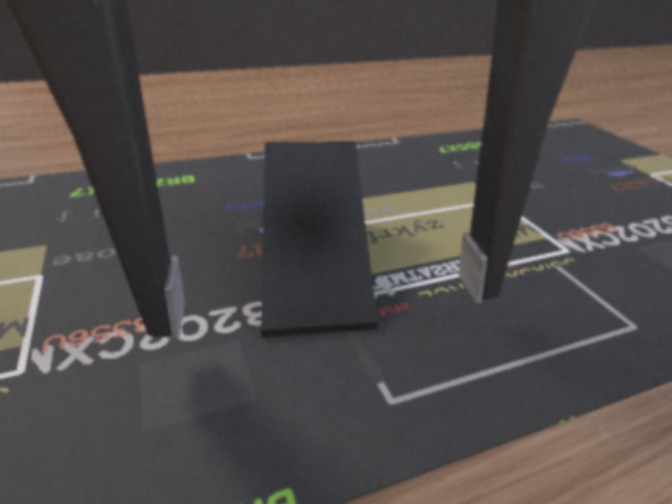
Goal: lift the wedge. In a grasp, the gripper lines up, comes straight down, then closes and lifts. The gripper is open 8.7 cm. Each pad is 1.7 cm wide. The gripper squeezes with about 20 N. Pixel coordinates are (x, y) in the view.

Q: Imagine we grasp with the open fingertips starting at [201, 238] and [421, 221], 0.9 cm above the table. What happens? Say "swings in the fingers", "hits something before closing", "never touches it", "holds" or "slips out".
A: holds
